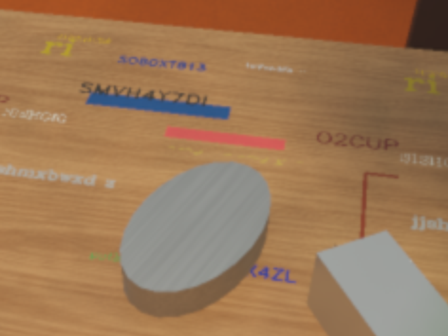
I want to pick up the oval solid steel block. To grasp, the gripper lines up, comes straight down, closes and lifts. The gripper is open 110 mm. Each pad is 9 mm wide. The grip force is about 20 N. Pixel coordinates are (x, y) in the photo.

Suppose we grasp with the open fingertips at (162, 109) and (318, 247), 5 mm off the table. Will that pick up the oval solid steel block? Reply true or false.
false
